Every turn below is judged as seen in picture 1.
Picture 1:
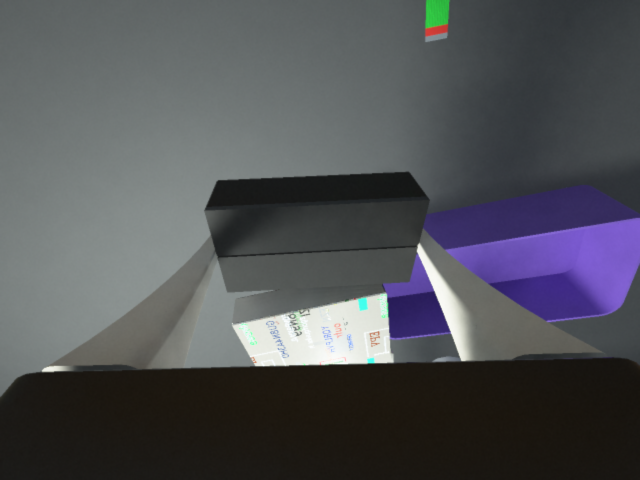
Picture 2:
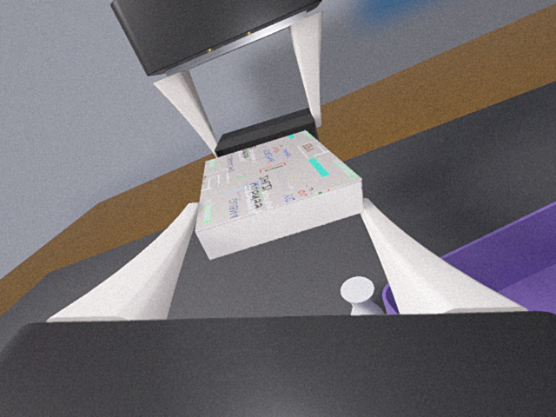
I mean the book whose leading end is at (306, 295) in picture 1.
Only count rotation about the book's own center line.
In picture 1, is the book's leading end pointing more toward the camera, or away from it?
toward

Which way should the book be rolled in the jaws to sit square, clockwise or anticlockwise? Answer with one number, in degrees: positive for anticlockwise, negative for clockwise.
13
